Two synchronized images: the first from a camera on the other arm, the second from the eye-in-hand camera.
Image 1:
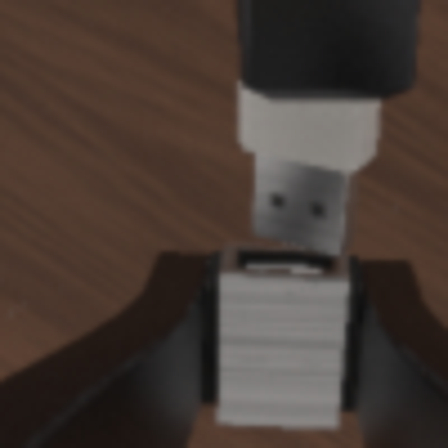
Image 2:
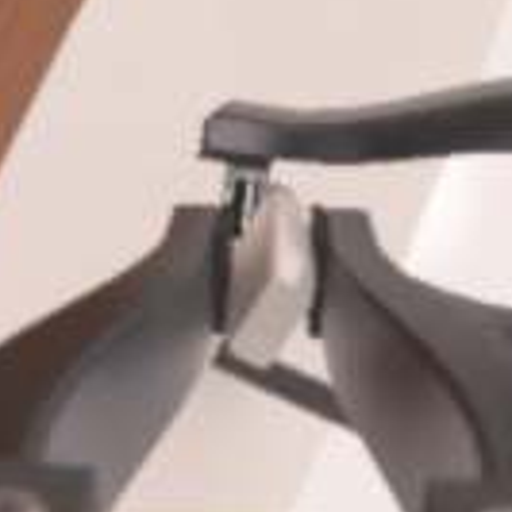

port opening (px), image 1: (284, 260)
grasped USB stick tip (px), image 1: (303, 239)
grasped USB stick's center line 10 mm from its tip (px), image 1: (306, 166)
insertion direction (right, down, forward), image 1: [-0.01, 0.90, 0.44]
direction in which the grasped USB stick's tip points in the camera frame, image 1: [-0.01, 0.89, 0.46]
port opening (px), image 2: (243, 209)
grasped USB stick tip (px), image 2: (268, 210)
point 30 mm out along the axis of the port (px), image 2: (236, 265)
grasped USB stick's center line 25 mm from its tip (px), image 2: (269, 257)
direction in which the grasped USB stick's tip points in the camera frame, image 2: [0.06, -0.25, 0.97]
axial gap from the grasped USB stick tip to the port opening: 5.7 mm
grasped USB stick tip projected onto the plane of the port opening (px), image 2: (269, 202)
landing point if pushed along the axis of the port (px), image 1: (301, 279)
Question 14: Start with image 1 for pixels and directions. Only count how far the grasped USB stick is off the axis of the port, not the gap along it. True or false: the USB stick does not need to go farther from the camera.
False
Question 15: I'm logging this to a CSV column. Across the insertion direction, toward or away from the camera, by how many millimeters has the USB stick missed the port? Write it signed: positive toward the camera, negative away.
4.9
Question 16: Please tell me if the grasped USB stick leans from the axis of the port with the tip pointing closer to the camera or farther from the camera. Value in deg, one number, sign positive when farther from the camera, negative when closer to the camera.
1
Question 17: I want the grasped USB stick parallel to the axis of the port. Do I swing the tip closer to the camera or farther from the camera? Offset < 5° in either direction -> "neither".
neither
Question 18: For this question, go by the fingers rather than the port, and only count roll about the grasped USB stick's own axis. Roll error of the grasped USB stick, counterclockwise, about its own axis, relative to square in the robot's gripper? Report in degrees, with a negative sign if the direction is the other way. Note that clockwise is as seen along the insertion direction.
-28
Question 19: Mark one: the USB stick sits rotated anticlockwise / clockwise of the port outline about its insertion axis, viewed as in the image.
clockwise
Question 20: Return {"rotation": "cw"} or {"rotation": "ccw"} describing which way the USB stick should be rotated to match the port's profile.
{"rotation": "ccw"}
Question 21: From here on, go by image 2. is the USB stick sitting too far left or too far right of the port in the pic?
too far right
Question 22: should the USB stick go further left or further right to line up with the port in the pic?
further left
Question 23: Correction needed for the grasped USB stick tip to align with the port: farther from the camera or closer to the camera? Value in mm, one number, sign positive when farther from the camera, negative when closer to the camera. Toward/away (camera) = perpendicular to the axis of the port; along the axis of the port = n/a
2.1
